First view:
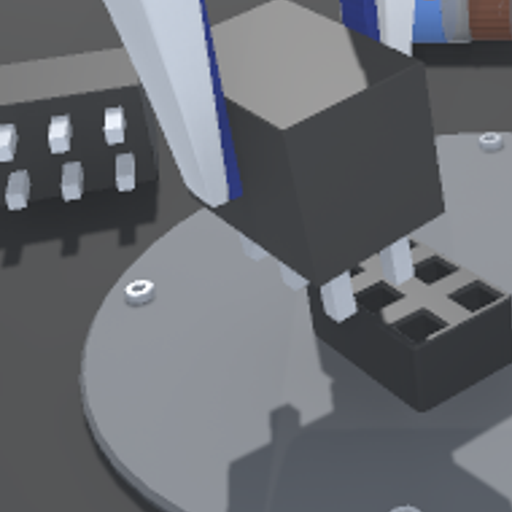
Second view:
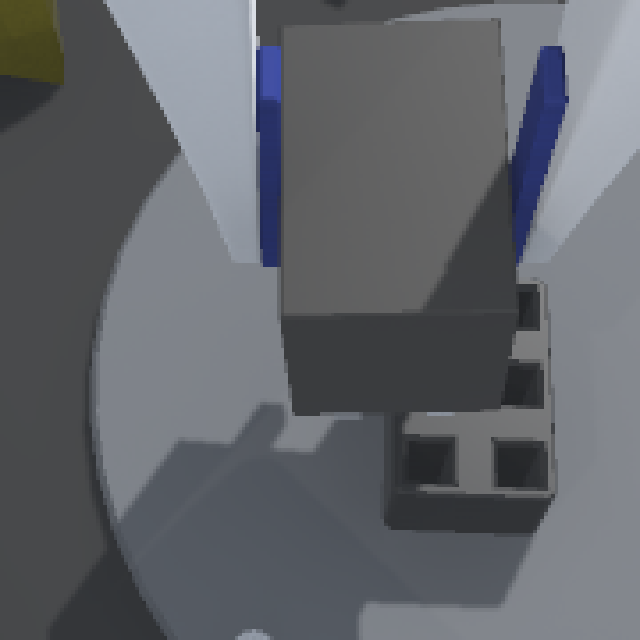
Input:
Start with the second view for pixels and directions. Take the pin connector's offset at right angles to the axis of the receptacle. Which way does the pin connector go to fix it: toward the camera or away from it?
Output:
Toward the camera, 2 mm.
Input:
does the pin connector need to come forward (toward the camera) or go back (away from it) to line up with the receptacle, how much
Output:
forward, 2 mm
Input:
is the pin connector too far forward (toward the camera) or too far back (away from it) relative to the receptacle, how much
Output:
too far back, 2 mm
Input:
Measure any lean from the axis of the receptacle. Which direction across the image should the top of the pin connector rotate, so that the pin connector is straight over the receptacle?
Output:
Right
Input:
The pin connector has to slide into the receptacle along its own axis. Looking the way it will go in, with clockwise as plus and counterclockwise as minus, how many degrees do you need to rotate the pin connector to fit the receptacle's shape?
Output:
+2°
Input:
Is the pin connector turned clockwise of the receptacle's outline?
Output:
No.
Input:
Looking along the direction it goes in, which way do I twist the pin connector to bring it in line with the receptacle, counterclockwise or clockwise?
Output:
Twist it 2° clockwise.
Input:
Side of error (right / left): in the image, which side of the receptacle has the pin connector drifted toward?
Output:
Left
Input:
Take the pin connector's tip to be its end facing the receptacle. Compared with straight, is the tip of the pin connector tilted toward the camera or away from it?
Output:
The tip is tilted 5° away from the camera.
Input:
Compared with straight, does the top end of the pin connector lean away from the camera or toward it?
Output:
toward
